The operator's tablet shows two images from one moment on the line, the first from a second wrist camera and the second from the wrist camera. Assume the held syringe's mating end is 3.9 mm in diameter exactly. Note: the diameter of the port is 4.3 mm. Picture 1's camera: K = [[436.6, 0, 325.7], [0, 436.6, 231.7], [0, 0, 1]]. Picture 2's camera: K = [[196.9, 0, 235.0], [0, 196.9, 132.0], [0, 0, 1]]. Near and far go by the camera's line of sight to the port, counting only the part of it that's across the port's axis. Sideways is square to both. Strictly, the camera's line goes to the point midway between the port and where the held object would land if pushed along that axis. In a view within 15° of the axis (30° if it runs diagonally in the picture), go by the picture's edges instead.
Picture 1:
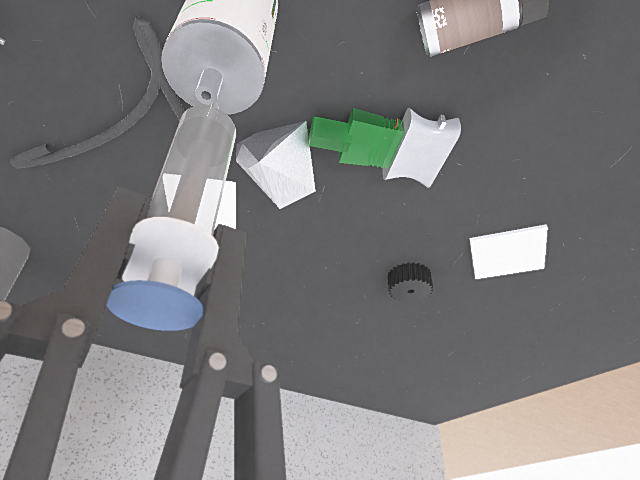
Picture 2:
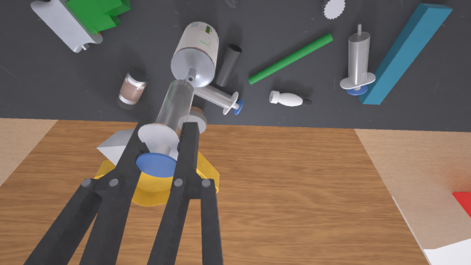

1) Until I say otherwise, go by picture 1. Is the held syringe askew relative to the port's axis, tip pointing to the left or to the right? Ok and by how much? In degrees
0°

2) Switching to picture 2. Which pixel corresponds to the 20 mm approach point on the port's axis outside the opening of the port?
(187, 91)

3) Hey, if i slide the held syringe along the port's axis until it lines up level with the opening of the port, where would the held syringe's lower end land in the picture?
(185, 78)

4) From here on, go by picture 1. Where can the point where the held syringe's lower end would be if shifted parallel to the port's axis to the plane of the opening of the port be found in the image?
(216, 101)

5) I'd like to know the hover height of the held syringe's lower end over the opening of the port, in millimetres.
2.6 mm

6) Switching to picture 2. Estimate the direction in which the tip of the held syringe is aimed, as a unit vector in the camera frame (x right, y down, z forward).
[0.00, -0.74, 0.67]

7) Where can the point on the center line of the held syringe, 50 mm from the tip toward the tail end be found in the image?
(174, 115)

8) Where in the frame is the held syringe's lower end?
(185, 80)

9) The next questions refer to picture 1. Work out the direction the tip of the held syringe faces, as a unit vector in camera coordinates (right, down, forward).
[0.02, -0.78, 0.63]

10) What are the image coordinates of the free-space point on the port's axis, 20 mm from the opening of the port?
(196, 125)

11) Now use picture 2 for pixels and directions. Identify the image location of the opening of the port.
(190, 79)

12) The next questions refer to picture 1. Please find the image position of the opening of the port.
(206, 95)

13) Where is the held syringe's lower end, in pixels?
(215, 105)

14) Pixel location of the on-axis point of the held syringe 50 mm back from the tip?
(190, 189)
